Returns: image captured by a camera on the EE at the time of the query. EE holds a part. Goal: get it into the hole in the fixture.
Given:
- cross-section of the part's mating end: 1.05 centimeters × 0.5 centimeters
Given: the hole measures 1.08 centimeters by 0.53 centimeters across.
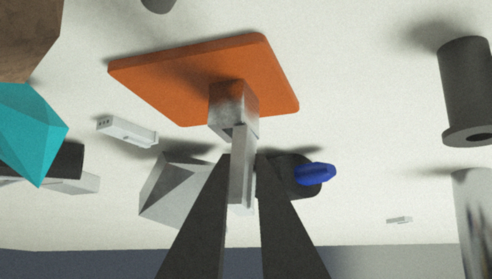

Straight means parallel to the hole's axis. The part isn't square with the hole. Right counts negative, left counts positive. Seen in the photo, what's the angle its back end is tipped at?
4°
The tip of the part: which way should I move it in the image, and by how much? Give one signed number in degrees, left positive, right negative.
4°
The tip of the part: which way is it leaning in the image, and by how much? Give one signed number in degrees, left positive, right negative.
-4°
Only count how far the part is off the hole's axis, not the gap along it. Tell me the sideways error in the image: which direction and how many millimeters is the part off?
Right, 3.7 mm
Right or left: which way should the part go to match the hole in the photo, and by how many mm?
Left, 3.7 mm
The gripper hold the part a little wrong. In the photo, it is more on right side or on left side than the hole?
Right side
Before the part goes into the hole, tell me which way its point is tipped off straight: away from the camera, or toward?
Away
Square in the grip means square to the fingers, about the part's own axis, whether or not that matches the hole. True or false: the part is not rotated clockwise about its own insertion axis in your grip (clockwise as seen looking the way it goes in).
True
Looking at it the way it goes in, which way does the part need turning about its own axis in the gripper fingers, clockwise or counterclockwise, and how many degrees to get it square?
19° clockwise
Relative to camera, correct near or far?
Far
